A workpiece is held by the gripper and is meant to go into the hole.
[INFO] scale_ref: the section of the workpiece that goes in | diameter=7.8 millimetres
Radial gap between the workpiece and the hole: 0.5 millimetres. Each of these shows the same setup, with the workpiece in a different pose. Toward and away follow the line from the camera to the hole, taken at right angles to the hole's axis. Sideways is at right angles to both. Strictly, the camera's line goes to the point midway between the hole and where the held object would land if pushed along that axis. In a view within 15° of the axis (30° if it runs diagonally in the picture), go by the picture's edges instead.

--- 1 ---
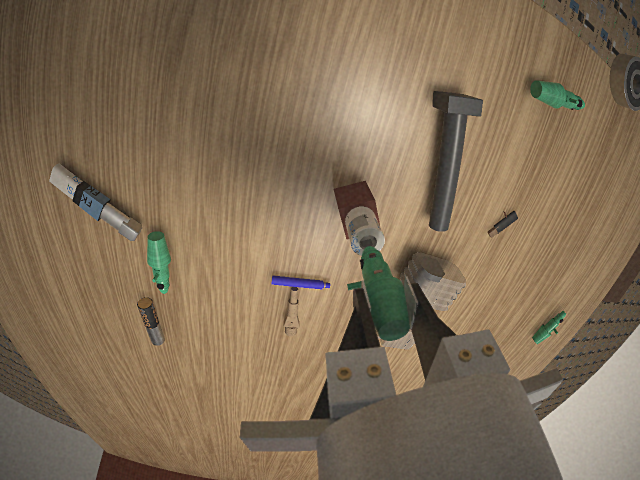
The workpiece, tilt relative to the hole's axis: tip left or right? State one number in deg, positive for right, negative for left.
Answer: 0
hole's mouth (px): (368, 242)
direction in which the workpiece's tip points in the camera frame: [-0.06, -0.55, 0.84]
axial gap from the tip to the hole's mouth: 2 mm

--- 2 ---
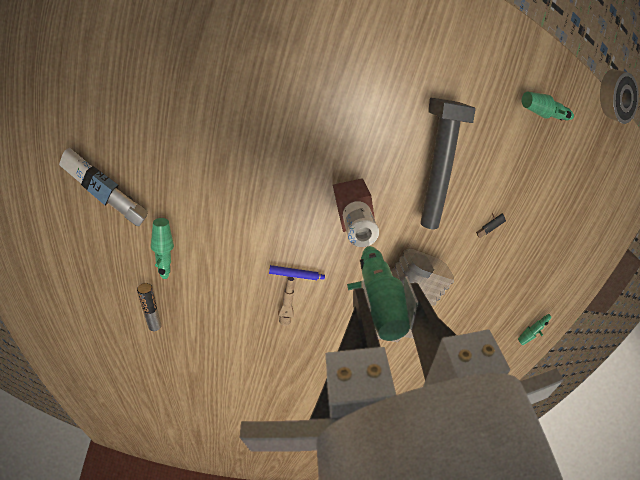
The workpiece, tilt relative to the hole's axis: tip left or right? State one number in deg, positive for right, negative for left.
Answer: 0
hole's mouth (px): (363, 234)
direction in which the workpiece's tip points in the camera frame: [-0.06, -0.55, 0.84]
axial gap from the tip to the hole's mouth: 15 mm

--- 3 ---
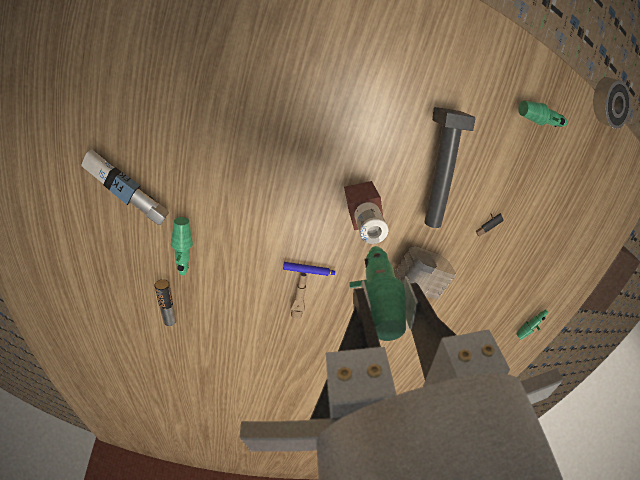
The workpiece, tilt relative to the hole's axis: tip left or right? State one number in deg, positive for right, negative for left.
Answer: 5
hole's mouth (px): (374, 232)
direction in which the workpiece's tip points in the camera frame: [0.04, -0.55, 0.84]
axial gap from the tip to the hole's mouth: 29 mm
